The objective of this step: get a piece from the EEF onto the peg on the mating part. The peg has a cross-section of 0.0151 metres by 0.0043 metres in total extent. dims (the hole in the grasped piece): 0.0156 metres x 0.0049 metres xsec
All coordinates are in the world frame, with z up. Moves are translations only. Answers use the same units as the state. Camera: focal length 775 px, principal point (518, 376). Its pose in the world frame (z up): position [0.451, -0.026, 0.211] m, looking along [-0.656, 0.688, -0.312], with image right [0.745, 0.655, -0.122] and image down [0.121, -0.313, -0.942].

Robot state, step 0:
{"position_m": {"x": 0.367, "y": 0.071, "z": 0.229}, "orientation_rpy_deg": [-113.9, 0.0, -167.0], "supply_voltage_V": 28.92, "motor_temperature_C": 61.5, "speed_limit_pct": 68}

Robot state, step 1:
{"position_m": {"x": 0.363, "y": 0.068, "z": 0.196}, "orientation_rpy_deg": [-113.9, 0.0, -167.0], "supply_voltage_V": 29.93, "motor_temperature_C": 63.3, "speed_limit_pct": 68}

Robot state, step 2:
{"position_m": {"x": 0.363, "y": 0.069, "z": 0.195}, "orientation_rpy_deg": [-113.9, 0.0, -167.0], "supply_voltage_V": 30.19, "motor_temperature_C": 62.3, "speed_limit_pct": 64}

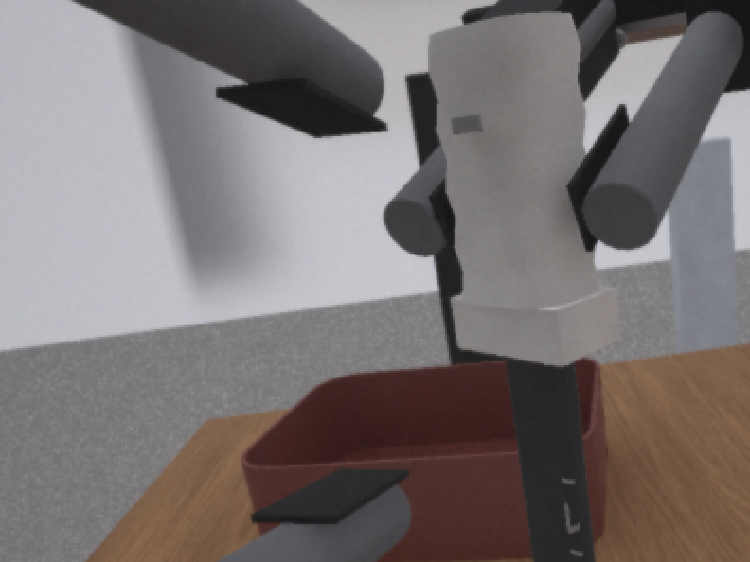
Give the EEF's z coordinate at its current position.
0.195 m
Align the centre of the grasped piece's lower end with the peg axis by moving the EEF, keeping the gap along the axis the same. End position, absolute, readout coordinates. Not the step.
{"x": 0.363, "y": 0.069, "z": 0.195}
